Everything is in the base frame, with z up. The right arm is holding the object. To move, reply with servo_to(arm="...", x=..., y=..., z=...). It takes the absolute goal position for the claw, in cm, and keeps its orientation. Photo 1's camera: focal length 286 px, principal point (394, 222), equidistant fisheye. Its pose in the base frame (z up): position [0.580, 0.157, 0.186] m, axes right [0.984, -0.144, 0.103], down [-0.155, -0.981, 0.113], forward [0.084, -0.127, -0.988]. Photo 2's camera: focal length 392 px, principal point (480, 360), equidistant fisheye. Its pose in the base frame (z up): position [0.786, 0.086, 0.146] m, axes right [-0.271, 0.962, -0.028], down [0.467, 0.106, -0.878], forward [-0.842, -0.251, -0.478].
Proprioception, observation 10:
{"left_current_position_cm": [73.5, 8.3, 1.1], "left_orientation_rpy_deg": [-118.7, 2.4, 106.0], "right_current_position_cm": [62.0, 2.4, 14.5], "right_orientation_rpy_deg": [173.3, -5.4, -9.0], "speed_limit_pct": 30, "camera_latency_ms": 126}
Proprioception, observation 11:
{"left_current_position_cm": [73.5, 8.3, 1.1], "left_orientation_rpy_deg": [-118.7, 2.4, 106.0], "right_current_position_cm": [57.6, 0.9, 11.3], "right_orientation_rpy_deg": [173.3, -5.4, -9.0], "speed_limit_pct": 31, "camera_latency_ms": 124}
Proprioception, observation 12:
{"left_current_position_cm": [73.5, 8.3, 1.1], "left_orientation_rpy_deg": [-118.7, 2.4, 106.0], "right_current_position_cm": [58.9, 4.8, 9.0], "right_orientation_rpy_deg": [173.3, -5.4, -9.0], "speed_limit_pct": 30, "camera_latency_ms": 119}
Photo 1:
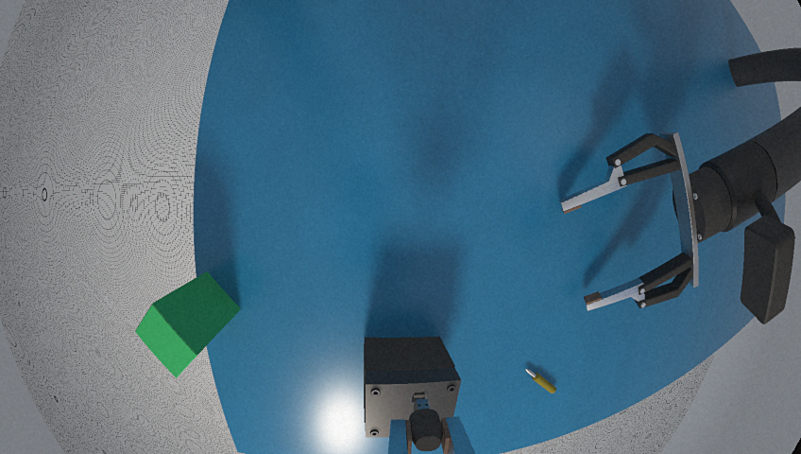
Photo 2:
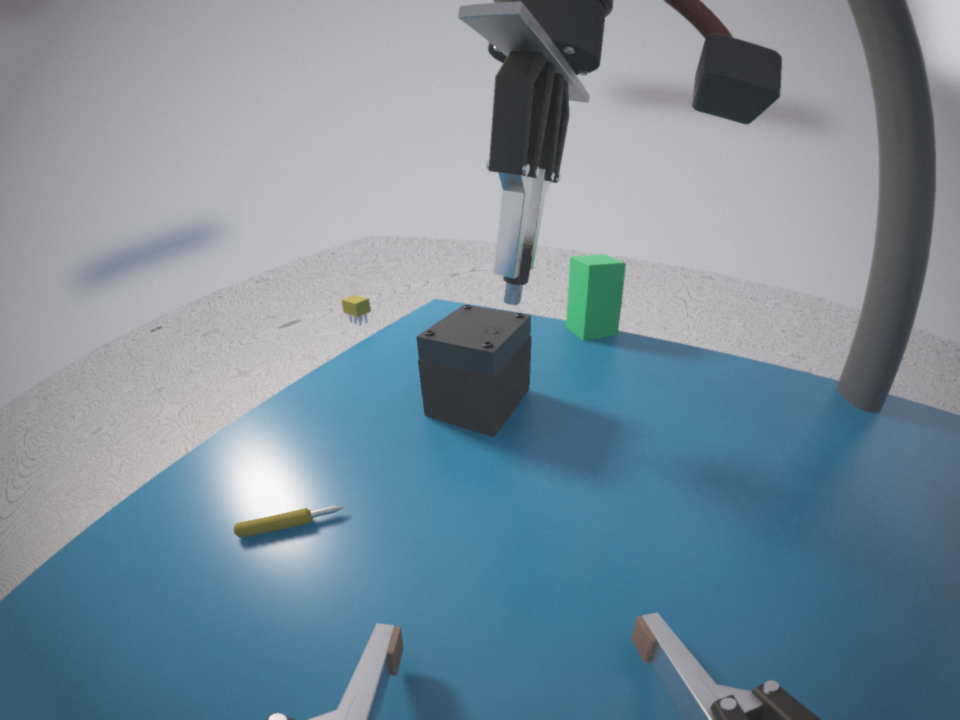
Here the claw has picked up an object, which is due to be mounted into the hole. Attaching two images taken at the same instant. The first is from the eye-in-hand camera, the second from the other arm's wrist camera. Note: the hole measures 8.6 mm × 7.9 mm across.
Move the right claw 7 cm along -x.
servo_to(arm="right", x=51.9, y=4.8, z=9.0)
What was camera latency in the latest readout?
119 ms
